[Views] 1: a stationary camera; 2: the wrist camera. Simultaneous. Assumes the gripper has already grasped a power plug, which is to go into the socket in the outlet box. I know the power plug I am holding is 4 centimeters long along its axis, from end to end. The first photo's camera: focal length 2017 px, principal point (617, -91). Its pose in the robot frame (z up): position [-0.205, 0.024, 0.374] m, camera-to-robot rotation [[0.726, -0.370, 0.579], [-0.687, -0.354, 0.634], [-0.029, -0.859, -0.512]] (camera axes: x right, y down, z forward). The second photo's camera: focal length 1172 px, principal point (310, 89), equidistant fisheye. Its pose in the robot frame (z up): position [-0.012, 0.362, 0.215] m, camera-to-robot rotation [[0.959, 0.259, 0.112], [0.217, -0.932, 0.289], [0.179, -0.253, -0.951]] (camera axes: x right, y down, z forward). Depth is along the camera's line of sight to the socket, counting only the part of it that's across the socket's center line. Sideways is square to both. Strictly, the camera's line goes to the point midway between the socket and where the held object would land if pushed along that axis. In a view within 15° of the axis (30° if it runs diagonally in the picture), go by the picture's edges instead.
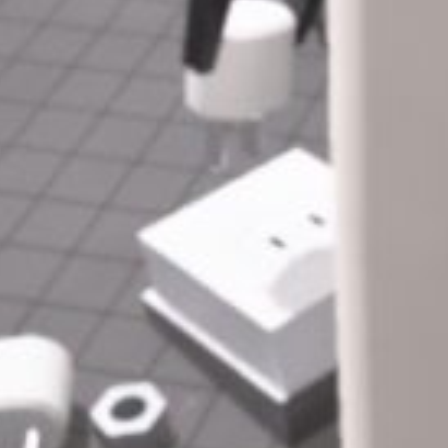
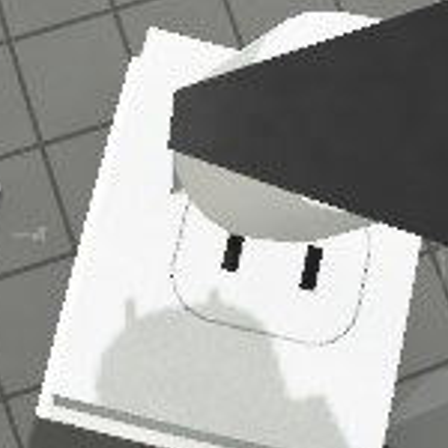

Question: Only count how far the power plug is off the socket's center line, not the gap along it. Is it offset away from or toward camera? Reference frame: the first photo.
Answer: Toward
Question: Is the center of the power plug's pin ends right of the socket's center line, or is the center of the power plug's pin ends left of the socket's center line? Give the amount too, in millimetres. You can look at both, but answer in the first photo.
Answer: left, 12 mm
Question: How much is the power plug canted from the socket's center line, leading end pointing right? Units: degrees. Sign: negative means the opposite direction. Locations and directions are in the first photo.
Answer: -15
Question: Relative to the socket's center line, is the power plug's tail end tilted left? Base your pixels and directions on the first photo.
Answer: no
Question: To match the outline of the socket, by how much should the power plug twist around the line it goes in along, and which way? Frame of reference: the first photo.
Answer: Clockwise, 13°.
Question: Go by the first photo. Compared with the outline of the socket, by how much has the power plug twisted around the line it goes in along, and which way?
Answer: Anticlockwise, 13°.
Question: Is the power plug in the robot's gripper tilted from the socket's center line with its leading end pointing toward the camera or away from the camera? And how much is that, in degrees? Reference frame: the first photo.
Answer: toward, 7 deg
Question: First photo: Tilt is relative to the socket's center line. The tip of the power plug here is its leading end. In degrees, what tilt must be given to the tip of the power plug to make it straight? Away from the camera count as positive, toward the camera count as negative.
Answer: +7°
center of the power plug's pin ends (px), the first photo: (232, 161)
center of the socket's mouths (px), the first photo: (296, 231)
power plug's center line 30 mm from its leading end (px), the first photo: (241, 50)
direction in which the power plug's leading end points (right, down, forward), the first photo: [-0.12, 0.96, 0.26]
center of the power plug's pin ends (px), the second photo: (219, 177)
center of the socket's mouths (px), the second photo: (272, 258)
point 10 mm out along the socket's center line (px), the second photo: (284, 244)
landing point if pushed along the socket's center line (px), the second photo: (196, 227)
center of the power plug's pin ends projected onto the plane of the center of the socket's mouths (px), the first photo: (252, 251)
